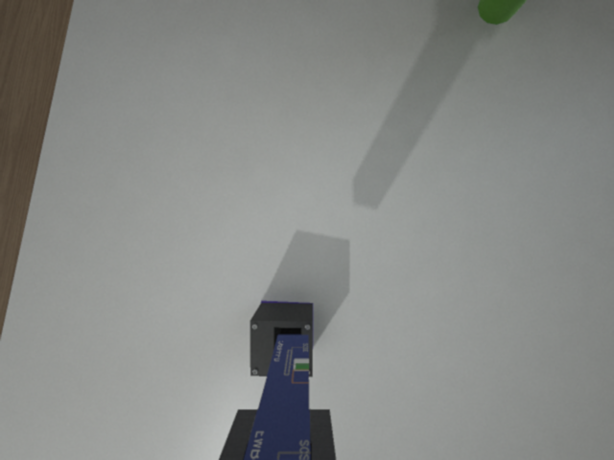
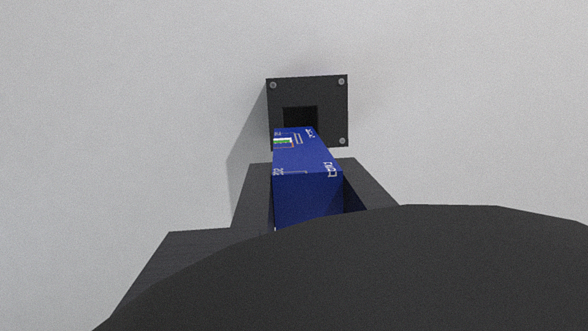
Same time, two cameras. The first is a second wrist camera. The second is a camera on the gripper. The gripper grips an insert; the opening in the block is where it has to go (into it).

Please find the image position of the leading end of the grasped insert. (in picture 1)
(293, 349)
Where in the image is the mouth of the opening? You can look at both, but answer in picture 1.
(287, 341)
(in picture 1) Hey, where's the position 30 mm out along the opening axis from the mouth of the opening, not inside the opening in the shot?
(284, 358)
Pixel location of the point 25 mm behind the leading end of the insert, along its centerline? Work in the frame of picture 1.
(291, 366)
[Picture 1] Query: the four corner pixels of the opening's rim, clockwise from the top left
(274, 327), (301, 328), (301, 354), (274, 354)
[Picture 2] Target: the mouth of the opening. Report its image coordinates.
(300, 124)
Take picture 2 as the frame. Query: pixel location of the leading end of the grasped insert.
(293, 145)
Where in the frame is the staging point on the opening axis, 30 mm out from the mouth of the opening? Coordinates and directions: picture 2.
(304, 128)
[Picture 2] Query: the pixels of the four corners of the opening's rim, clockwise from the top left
(282, 108), (316, 106), (318, 140), (284, 142)
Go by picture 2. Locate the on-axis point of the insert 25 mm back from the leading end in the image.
(296, 154)
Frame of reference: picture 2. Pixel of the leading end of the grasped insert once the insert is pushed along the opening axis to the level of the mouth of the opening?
(291, 138)
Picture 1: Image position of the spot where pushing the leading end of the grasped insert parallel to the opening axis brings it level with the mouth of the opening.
(295, 330)
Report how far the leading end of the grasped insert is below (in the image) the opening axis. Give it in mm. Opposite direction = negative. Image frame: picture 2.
11.6
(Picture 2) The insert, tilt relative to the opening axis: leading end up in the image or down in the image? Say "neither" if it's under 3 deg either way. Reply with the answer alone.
neither
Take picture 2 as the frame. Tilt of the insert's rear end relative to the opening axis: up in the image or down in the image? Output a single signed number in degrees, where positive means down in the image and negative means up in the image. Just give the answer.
2
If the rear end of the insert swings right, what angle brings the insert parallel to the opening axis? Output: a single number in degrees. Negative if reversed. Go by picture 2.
1
